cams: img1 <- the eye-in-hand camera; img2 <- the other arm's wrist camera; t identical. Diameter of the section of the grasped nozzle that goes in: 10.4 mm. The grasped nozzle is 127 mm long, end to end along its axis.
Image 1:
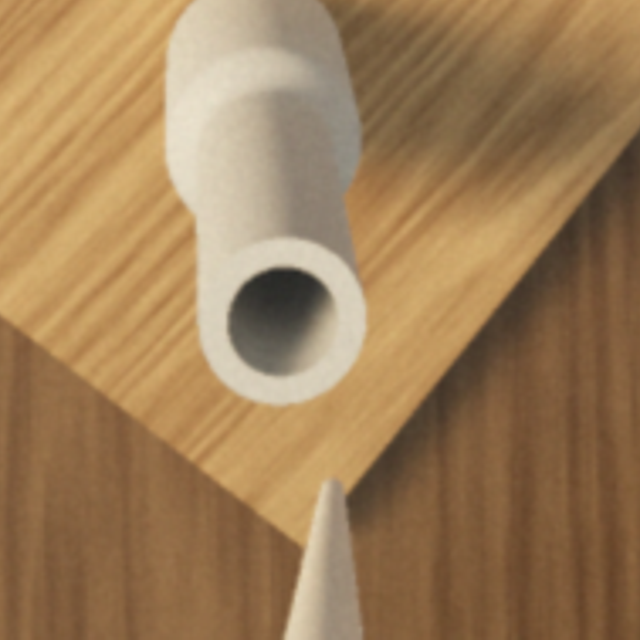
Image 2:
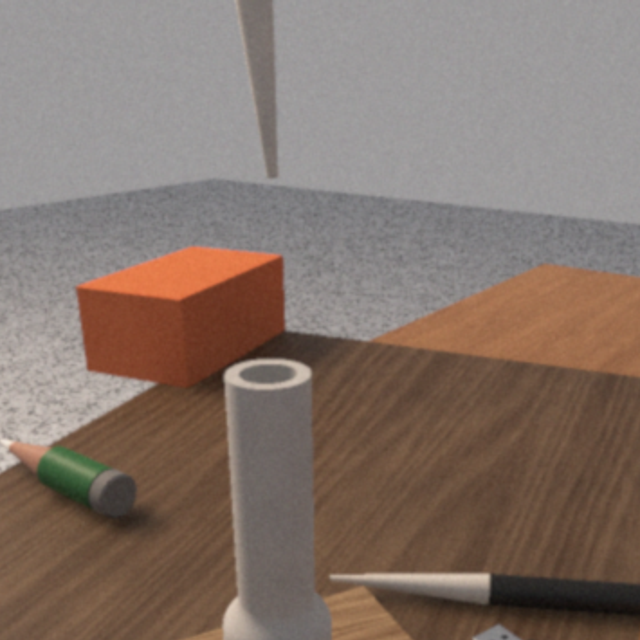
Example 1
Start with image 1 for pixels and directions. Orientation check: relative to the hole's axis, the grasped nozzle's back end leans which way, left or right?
left
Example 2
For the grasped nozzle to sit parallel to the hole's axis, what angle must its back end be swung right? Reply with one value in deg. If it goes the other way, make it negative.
+4.8
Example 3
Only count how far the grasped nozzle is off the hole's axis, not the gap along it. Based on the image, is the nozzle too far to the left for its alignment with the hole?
No
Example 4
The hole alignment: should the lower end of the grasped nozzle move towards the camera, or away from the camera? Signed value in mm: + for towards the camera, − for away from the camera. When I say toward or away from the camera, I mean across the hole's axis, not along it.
+1.2
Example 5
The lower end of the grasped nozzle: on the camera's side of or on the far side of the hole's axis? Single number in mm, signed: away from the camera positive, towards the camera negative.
+1.2
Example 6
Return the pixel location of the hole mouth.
(282, 321)
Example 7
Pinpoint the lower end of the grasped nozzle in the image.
(332, 489)
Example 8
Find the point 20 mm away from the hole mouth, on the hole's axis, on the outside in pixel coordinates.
(290, 396)
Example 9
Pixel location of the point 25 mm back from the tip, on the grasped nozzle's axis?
(325, 624)
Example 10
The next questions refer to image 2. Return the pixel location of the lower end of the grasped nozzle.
(272, 178)
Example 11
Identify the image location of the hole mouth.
(268, 373)
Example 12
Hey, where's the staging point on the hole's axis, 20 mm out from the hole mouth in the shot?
(264, 278)
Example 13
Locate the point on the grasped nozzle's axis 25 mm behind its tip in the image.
(257, 28)
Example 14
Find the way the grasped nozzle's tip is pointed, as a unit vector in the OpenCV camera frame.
[0.08, 0.92, 0.38]
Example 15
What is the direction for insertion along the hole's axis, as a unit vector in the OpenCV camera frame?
[0.00, 0.91, 0.41]
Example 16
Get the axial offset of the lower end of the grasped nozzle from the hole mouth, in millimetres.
39.3 mm
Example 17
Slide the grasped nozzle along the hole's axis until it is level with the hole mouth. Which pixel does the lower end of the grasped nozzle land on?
(279, 376)
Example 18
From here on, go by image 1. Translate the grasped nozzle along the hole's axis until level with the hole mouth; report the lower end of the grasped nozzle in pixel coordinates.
(310, 327)
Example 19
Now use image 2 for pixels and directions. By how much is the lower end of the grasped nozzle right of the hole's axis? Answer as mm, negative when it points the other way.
+2.3
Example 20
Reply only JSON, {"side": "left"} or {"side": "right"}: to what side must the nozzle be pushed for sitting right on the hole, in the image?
{"side": "left"}
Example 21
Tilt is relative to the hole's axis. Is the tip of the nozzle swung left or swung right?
It's swung right.
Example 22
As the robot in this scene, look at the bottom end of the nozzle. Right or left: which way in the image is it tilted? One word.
right
